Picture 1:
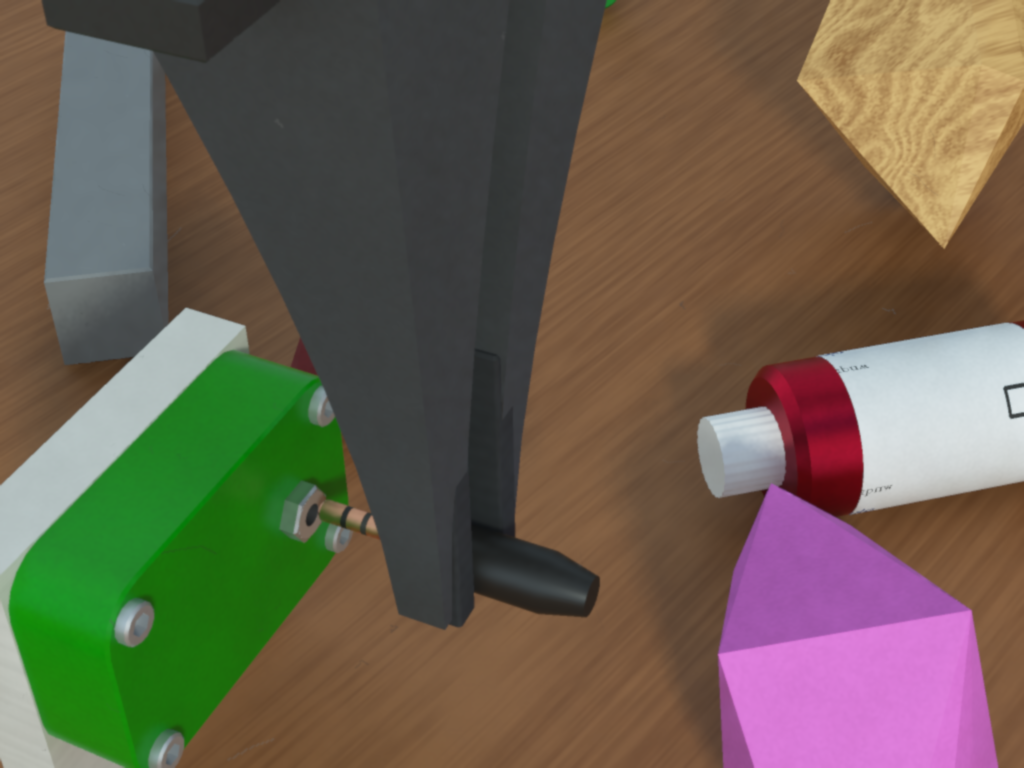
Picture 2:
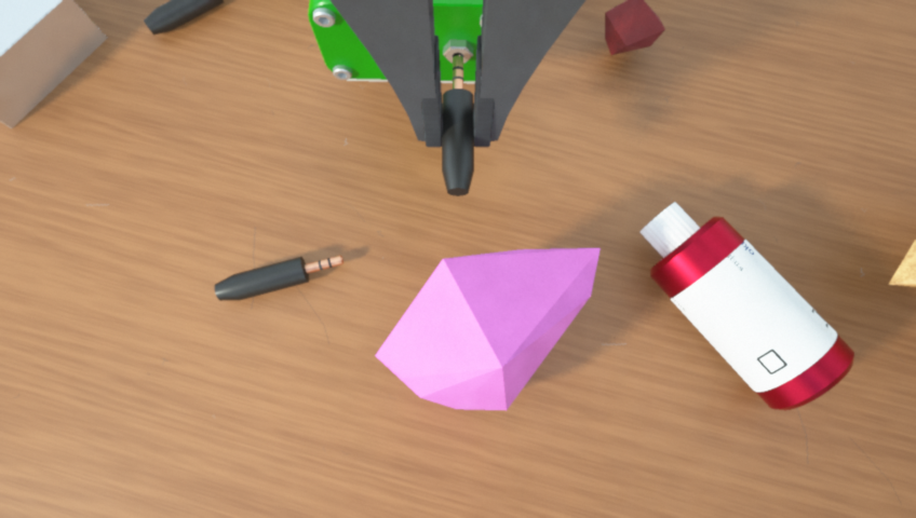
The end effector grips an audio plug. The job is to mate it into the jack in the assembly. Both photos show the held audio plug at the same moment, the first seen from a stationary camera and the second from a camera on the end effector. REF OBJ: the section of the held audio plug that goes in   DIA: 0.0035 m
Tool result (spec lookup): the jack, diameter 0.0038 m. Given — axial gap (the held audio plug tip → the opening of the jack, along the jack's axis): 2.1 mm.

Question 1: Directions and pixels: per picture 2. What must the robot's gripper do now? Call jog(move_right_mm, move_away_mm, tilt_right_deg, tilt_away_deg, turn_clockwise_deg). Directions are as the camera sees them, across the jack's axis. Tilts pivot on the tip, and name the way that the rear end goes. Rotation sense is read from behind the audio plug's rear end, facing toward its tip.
jog(0.0, 2.1, -1, 0, 0)
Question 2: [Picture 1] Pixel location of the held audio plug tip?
(322, 509)
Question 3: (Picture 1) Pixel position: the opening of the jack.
(311, 514)
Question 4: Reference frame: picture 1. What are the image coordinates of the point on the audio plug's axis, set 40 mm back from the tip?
(557, 585)
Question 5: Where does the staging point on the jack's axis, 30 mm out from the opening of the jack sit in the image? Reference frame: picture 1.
(481, 574)
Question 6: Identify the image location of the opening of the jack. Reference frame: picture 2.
(458, 55)
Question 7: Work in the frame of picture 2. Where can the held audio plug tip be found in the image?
(457, 57)
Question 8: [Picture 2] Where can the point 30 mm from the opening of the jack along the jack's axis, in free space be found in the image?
(455, 141)
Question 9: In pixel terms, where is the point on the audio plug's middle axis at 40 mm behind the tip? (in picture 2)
(458, 174)
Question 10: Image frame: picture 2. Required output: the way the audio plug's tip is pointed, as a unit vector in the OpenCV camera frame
[0.00, -0.96, 0.27]
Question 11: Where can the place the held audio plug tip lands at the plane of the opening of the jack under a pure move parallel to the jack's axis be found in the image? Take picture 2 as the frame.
(458, 51)
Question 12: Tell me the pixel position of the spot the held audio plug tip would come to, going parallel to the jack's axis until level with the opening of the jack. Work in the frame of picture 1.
(310, 505)
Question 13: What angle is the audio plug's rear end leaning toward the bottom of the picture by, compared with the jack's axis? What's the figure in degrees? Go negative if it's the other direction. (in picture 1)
-1
